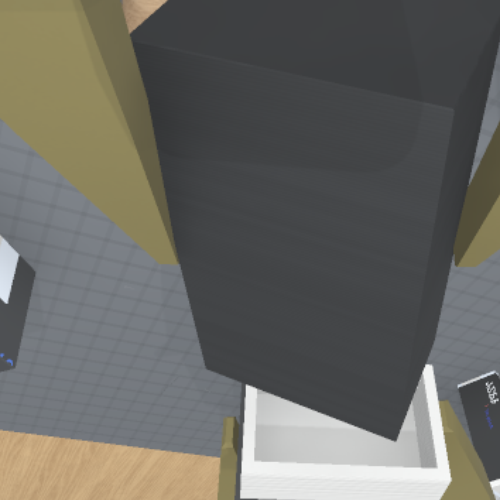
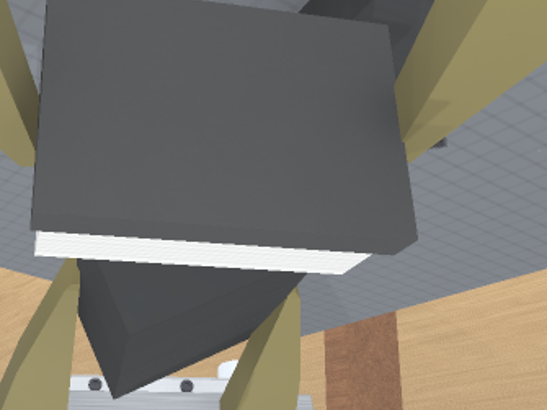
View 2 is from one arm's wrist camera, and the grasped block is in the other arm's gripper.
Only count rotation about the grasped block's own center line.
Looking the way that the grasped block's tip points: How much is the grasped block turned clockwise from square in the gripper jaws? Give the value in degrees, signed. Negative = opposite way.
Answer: 24
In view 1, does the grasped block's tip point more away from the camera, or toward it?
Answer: Away
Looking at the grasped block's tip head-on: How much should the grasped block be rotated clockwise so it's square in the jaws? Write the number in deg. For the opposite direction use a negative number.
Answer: 24
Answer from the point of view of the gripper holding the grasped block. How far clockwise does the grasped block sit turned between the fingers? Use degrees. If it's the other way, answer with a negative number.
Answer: 24
